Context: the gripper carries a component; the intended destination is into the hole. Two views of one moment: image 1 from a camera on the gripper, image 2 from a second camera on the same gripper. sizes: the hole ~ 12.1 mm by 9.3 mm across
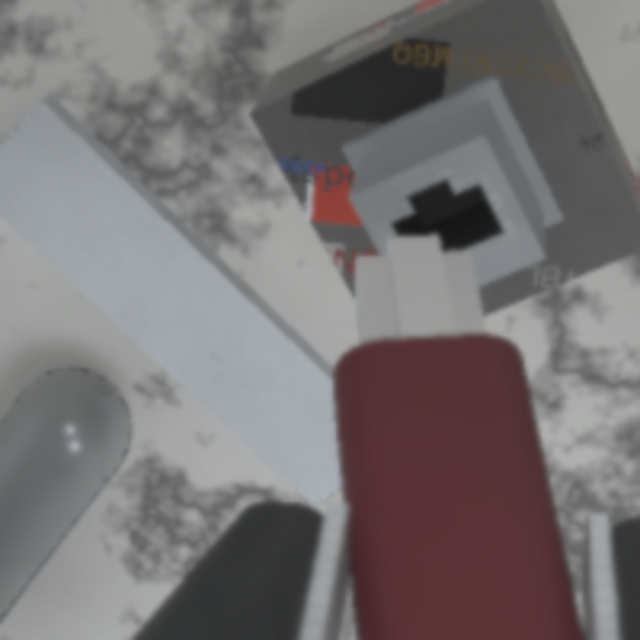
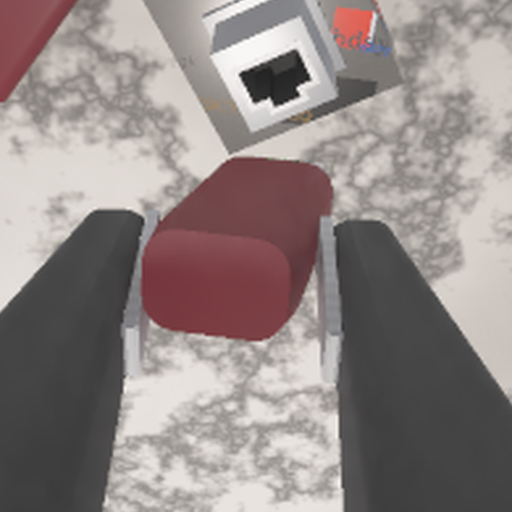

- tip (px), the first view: (411, 277)
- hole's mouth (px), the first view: (447, 227)
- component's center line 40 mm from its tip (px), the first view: (460, 596)
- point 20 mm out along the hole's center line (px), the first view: (438, 294)
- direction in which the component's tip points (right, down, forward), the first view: [-0.16, -0.78, 0.60]
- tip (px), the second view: (287, 179)
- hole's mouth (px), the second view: (275, 76)
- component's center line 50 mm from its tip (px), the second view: (223, 272)
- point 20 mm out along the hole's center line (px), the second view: (274, 126)
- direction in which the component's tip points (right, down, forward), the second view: [0.14, -0.27, 0.95]
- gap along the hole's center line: 28 mm
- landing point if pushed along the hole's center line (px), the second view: (286, 103)
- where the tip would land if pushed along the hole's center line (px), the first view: (429, 185)
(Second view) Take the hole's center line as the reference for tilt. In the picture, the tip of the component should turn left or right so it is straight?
left
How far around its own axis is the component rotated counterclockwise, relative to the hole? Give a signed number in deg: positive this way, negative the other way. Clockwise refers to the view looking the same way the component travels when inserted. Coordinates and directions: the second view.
-28
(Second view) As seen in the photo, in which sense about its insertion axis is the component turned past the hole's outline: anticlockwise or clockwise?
clockwise
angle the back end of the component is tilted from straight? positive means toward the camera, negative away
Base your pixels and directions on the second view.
+18°
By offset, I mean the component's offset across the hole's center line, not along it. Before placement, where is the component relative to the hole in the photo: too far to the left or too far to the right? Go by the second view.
It's too far to the right.
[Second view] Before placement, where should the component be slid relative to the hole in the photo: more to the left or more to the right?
It should be slid more to the left.
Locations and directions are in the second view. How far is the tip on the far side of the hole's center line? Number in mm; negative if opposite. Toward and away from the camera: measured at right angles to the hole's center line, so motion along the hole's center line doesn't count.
6
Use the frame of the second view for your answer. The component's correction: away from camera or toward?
Toward the camera.
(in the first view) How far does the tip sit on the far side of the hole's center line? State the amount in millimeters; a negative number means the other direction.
-5
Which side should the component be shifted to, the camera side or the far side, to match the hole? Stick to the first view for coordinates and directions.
The far side, 5 mm.
